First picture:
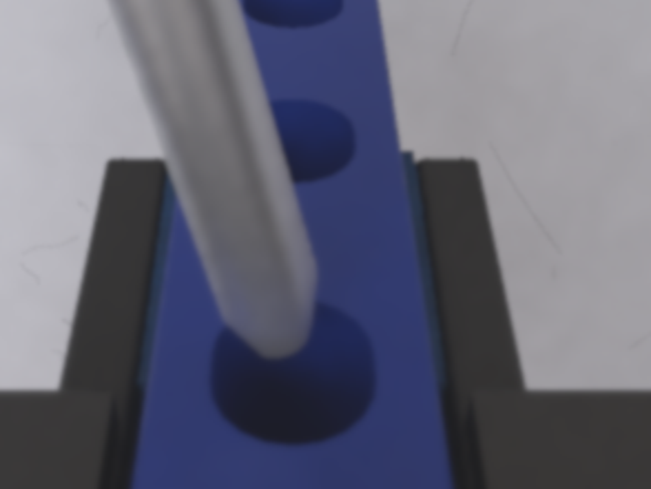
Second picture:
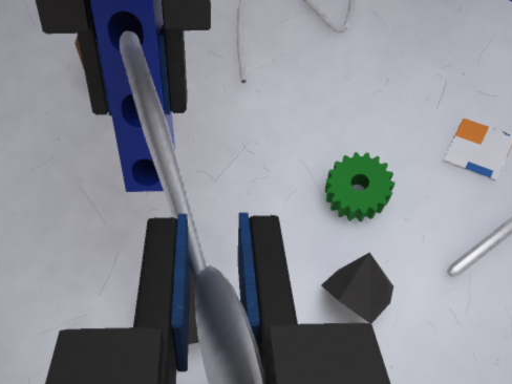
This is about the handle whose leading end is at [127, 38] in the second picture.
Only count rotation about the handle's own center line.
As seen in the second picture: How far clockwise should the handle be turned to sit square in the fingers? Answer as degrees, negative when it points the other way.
-13

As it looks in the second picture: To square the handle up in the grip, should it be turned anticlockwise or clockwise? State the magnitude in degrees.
anticlockwise, 13°

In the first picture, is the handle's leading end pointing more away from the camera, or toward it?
away

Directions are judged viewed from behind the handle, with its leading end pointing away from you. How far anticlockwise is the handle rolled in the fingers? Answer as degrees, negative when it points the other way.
-13

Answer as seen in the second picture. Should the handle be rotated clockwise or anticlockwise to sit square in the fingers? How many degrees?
anticlockwise, 13°
